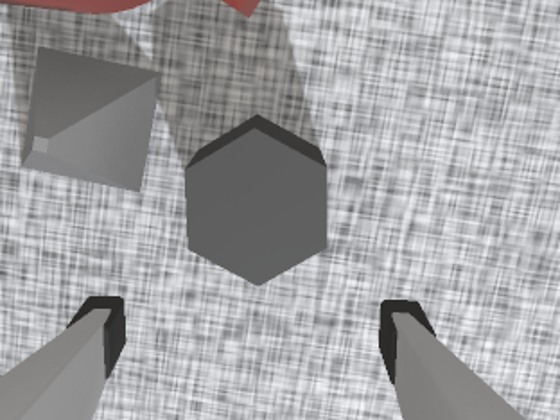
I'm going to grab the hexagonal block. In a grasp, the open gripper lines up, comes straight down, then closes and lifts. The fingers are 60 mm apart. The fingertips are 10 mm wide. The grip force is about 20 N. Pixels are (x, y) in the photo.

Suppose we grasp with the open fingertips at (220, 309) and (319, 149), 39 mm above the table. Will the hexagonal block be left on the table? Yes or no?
Yes
